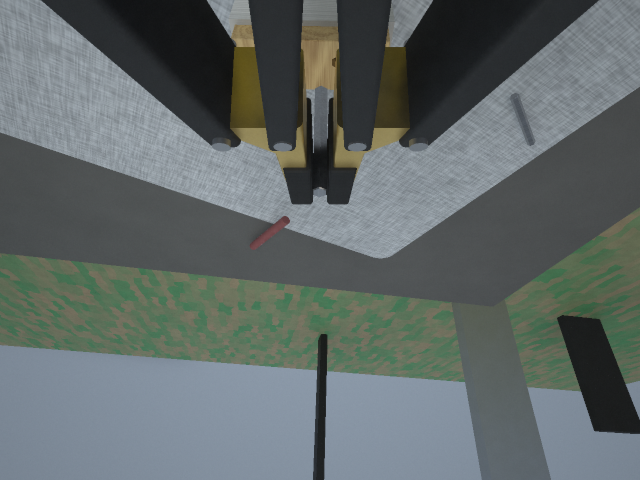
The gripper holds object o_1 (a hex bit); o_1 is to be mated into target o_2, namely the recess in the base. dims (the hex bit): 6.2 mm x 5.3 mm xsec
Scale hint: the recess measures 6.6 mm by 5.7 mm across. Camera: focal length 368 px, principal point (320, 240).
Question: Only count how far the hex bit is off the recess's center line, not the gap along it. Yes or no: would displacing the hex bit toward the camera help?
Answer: No

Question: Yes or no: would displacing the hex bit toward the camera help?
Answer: No

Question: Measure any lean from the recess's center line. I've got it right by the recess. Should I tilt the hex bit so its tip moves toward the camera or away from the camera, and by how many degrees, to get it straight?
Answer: Tip away from the camera, 4°

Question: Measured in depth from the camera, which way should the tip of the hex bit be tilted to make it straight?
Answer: Away from the camera

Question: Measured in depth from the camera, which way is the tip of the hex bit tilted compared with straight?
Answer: Toward the camera

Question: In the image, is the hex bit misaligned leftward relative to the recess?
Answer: Yes

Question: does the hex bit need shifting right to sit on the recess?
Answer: yes

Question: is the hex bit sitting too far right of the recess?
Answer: no
